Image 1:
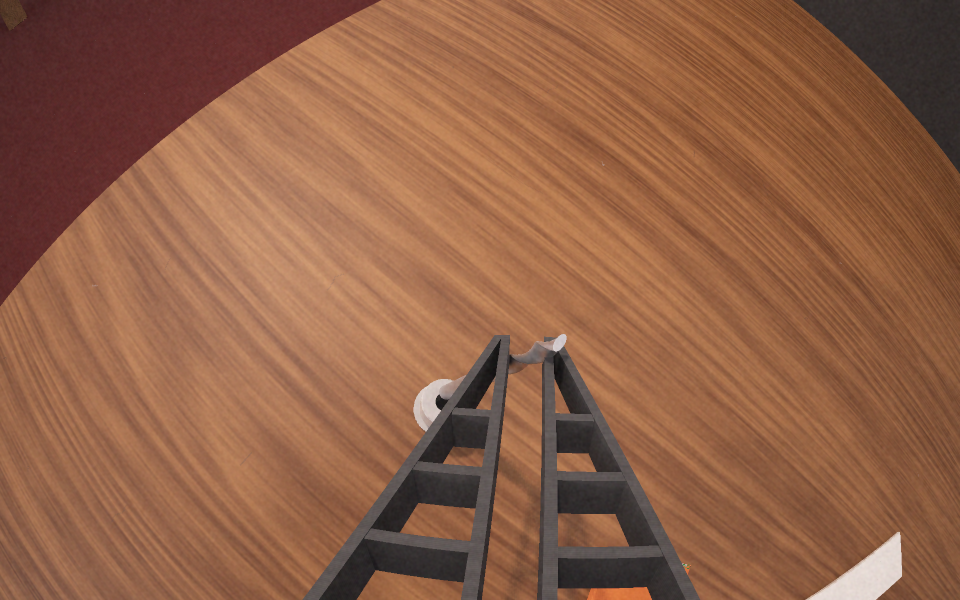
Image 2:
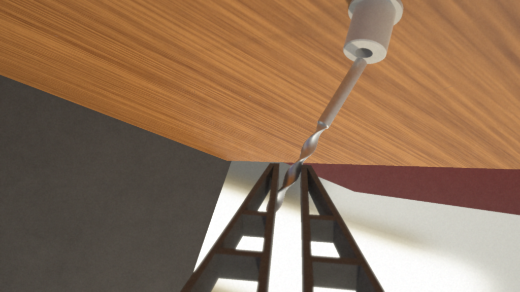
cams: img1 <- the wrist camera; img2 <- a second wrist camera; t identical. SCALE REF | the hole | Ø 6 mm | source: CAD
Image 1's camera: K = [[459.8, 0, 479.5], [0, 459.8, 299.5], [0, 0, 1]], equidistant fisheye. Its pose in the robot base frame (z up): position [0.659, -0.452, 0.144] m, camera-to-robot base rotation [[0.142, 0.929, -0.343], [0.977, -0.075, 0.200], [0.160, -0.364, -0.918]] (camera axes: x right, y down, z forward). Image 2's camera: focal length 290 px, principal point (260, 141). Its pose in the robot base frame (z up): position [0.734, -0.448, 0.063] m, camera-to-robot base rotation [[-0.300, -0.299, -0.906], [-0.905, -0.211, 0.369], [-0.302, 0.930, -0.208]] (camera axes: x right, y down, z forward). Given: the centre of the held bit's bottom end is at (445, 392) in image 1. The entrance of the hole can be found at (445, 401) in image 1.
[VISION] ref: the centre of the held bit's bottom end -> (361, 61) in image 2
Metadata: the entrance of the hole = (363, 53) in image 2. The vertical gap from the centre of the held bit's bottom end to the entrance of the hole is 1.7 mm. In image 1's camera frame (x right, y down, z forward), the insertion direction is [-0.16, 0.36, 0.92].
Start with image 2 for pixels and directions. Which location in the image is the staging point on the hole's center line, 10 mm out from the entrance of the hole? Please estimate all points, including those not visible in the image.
(357, 77)

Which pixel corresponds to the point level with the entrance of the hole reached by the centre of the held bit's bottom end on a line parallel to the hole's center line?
(362, 57)

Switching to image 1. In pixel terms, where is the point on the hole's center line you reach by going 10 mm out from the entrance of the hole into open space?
(448, 396)

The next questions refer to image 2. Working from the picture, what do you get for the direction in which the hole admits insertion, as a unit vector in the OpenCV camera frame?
[0.30, -0.93, 0.21]

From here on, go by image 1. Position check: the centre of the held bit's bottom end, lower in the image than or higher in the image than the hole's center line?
Higher

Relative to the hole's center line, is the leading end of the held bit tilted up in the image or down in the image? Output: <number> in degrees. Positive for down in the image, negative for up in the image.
-0.7

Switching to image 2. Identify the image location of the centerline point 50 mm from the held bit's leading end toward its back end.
(290, 178)

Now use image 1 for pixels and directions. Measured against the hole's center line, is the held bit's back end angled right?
Yes

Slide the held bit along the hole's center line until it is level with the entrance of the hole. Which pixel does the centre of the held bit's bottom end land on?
(445, 393)

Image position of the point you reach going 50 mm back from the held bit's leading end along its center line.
(525, 358)

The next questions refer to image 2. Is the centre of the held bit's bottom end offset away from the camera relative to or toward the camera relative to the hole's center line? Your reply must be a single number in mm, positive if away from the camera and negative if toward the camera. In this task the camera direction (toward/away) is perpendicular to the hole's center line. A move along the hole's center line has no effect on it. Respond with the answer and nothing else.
2.7

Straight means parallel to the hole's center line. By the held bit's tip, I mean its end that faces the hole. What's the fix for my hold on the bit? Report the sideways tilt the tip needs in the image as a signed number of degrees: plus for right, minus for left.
-14.8°
